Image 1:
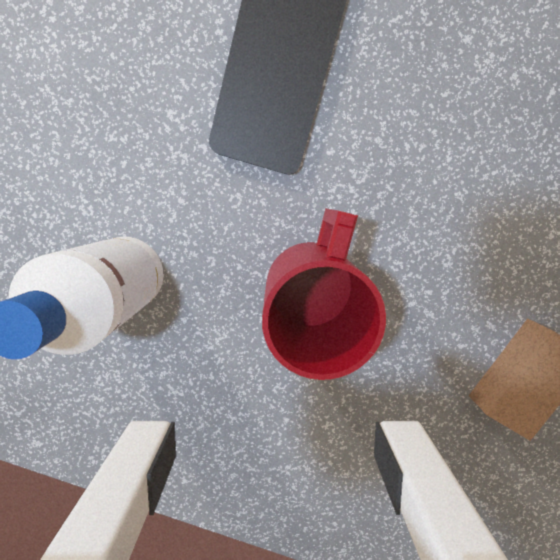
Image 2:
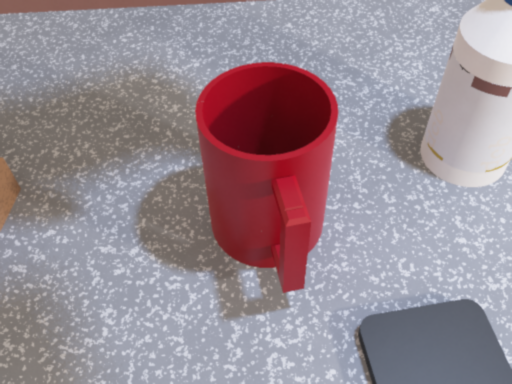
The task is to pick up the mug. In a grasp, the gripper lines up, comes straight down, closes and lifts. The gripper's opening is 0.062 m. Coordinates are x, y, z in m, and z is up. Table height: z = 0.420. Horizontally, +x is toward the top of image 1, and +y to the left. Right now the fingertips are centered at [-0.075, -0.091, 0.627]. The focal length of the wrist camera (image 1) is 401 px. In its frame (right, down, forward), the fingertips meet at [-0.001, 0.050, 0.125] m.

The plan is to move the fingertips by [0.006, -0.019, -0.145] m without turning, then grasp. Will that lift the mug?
No
